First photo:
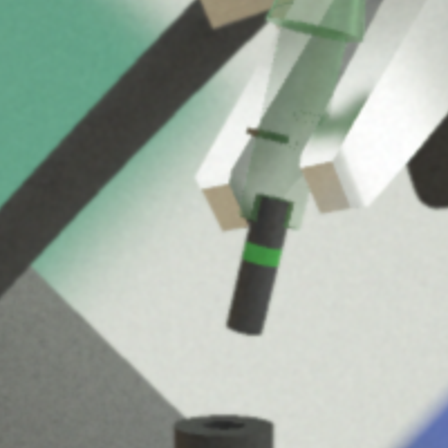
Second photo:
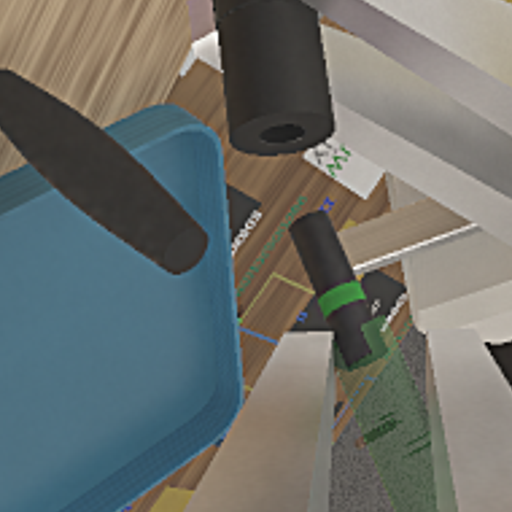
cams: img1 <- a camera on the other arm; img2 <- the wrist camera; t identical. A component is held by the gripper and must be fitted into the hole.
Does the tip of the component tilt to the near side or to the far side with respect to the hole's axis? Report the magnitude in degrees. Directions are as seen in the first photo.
Far side, 7 degrees

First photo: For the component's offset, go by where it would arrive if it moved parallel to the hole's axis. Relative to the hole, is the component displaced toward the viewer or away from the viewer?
Away from the viewer

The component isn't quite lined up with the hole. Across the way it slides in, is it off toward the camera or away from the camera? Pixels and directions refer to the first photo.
away

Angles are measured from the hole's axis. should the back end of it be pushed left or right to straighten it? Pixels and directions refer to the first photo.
left

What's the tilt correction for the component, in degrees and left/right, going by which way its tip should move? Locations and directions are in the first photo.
13° right
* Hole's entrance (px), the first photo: (224, 424)
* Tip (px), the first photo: (243, 330)
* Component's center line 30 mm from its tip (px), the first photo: (302, 82)
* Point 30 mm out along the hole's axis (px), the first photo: (224, 177)
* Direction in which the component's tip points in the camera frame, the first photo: [-0.22, 0.95, 0.23]
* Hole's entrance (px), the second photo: (282, 134)
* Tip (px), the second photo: (307, 220)
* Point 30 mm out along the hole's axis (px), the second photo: (317, 397)
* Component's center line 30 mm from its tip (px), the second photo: (422, 487)
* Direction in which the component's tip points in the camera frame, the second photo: [-0.42, -0.80, 0.43]
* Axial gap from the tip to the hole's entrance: 12 mm
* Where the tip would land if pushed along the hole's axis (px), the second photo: (294, 125)
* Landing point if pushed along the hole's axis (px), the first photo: (243, 423)

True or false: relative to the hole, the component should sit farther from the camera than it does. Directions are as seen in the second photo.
True

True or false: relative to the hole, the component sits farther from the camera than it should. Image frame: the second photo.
False
